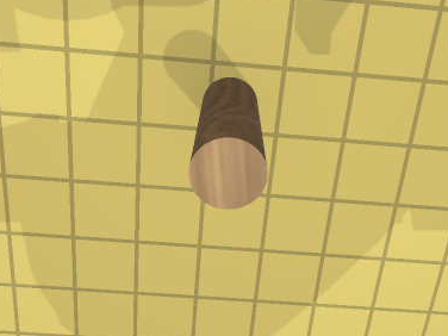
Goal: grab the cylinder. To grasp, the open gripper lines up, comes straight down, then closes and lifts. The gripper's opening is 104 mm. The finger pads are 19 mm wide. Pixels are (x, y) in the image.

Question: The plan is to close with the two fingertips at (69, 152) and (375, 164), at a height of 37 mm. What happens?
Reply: It's held firmly, and lifts cleanly.
